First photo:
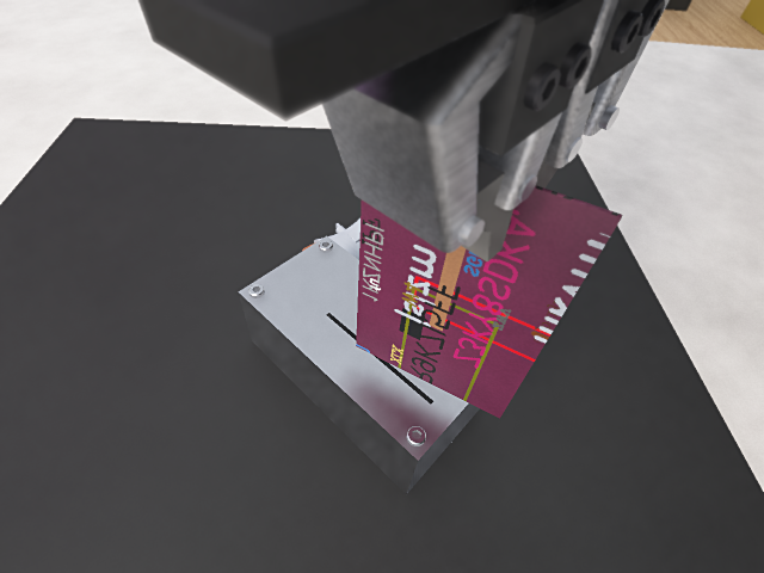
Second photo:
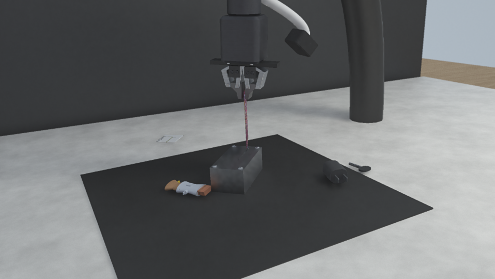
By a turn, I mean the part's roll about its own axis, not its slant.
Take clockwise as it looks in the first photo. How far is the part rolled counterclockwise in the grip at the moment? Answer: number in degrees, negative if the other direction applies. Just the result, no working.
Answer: 16
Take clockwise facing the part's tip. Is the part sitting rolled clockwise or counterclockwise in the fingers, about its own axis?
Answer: Clockwise
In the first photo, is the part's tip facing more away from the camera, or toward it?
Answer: Away
